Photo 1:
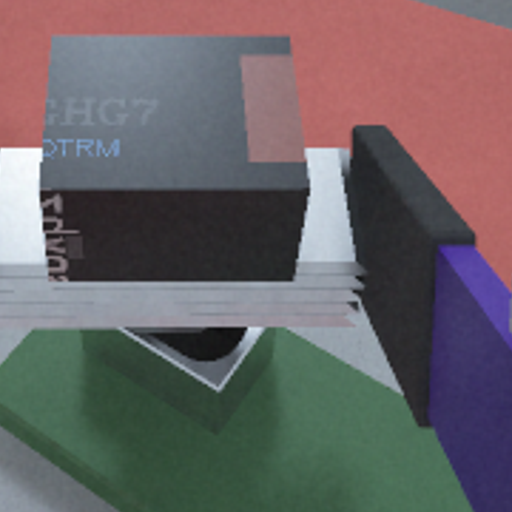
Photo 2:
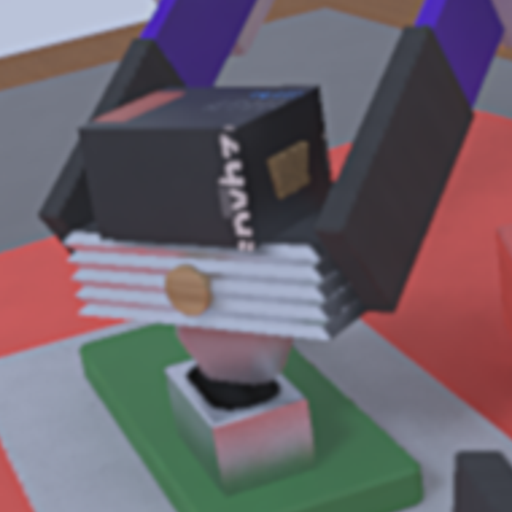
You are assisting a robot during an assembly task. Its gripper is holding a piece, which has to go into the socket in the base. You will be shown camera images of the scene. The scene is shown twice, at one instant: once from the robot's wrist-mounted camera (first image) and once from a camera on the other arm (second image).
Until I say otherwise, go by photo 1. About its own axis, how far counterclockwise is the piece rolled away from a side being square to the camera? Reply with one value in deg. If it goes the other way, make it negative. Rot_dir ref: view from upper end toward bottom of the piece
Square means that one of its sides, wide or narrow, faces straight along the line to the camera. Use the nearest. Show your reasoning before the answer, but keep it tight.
Across its bottom, its midline runs from x=120, y=310 to x=213, y=309
Square to the camera, that would run from x=120, y=308 to x=213, y=311
So it's rolled about 2° counterclockwise
Answer: 2

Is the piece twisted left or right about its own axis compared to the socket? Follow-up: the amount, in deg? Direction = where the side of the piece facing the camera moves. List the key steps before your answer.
Across its bottom, its midline runs from x=120, y=310 to x=213, y=309
Matched to the socket, that would run from x=129, y=286 to x=206, y=334
So it's rolled about 36° right
Answer: right, 36 degrees

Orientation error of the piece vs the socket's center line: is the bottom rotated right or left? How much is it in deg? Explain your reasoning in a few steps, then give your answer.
Bottom at x=167, y=310
30 mm back along its center line: x=170, y=193
If it were straight, that would be at x=163, y=186
The difference has a component of 6.4 px right
At about 7.32 px/mm, that's 6.4 / 7.32 = 0.9 mm
Its upper end leans asin(0.9 / 30) = 2° that way, so its bottom points left
Answer: left, 2 degrees

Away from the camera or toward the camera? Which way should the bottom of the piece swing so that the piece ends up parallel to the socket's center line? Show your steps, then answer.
Bottom at x=167, y=310
30 mm back along its center line: x=170, y=193
If it were straight, that would be at x=163, y=186
The difference has a component of 6.6 px toward the camera
At about 5.72 px/mm, that's 6.6 / 5.72 = 1.2 mm
Its upper end leans asin(1.2 / 30) = 2° that way, so its bottom points away from the camera
Answer: toward

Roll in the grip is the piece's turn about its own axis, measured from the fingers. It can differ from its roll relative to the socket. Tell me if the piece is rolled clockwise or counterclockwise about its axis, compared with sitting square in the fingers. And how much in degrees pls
0 degrees

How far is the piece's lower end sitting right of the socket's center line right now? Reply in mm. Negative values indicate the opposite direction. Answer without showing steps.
-1.5

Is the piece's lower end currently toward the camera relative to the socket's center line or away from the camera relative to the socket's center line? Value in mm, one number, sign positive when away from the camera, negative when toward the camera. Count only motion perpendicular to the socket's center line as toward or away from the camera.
-1.7

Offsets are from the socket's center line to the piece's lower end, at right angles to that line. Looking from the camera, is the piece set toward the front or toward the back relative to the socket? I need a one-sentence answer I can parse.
It is set toward the front.
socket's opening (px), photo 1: x=176, y=305
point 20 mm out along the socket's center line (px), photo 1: x=175, y=227
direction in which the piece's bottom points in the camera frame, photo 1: [-0.01, 0.71, 0.71]
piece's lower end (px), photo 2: x=243, y=371
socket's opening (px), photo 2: x=232, y=381
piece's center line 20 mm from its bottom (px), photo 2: x=225, y=264
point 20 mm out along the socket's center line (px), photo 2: x=214, y=277
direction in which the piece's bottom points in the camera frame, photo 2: [0.17, 0.92, 0.36]
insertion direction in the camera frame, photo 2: [0.17, 0.90, 0.40]
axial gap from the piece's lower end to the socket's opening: 1.4 mm
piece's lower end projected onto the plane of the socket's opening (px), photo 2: x=244, y=378
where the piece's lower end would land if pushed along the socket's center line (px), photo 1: x=167, y=315
